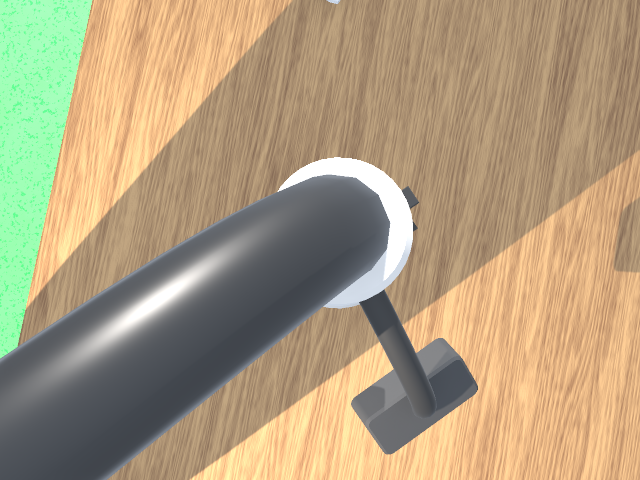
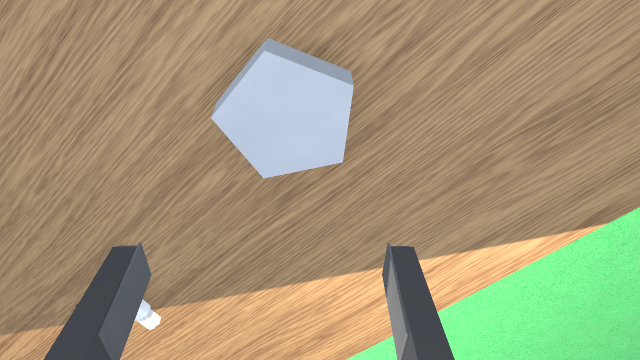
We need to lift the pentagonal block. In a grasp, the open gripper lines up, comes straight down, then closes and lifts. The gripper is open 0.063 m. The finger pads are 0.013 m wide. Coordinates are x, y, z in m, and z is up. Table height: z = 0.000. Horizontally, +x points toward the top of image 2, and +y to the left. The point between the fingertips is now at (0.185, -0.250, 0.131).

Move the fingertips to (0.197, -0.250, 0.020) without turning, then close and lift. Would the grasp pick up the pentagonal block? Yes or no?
No

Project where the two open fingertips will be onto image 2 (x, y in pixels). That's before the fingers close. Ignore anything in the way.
(215, 55) and (353, 57)

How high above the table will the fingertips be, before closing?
0.020 m
